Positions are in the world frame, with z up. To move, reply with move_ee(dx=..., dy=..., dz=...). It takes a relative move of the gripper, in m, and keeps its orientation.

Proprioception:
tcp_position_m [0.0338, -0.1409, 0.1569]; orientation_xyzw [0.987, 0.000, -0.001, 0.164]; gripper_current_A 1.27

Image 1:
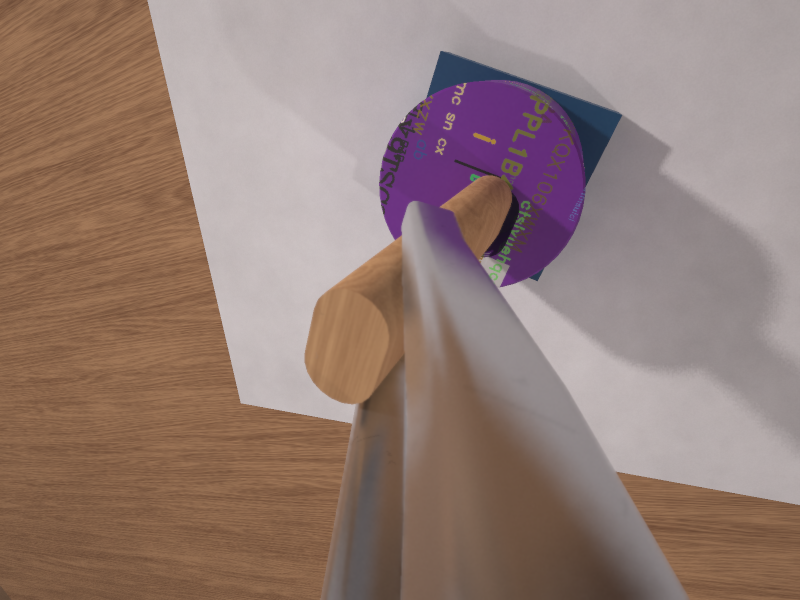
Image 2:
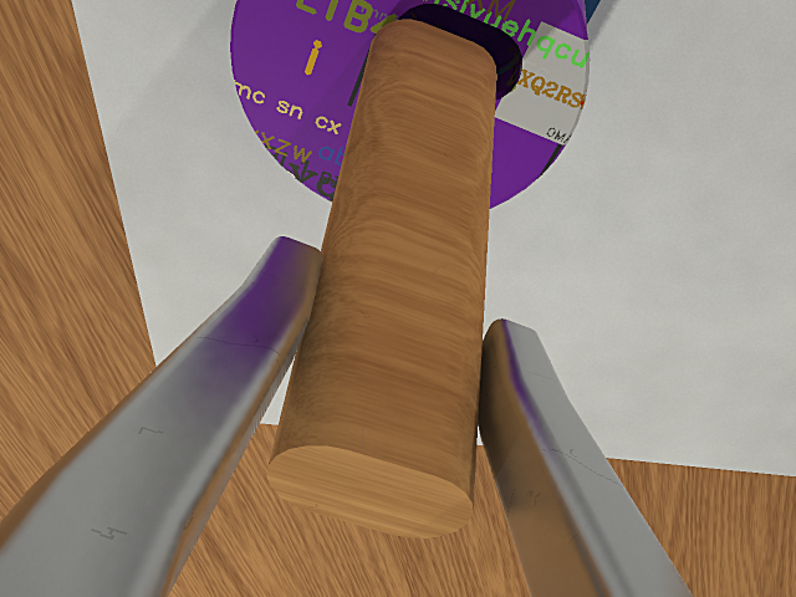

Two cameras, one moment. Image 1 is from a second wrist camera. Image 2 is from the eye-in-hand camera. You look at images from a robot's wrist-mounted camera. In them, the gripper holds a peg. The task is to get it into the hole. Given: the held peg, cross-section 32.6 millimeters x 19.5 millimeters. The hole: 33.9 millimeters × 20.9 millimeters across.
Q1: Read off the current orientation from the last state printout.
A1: [0.987, 0.000, -0.001, 0.164]
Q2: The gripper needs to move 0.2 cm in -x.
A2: move_ee(dx=-0.0020, dy=0.0000, dz=0.0000)
